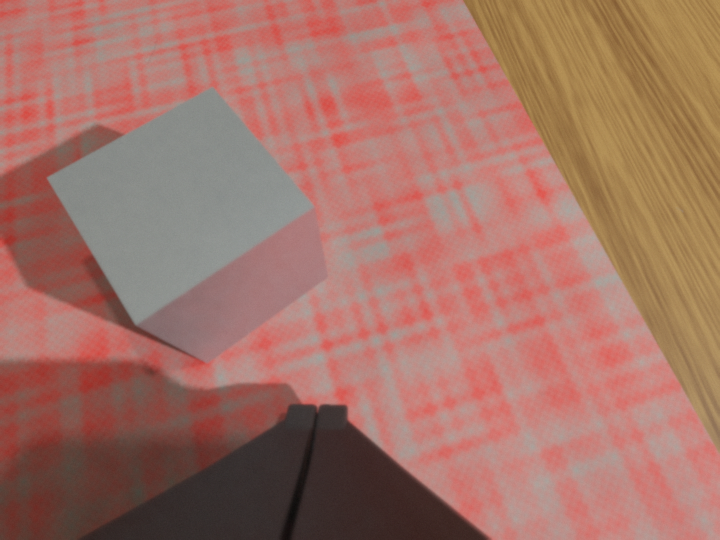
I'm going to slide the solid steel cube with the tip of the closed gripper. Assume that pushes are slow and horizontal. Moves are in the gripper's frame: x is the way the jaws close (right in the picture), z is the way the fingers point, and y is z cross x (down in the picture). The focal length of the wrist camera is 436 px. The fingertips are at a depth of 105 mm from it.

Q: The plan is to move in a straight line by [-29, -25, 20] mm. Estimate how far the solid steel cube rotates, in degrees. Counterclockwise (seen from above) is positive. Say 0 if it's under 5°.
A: -24

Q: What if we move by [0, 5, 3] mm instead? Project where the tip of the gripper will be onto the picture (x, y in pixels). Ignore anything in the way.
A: [320, 437]

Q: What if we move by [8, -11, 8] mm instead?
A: [351, 370]

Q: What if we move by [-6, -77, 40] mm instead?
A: [302, 102]
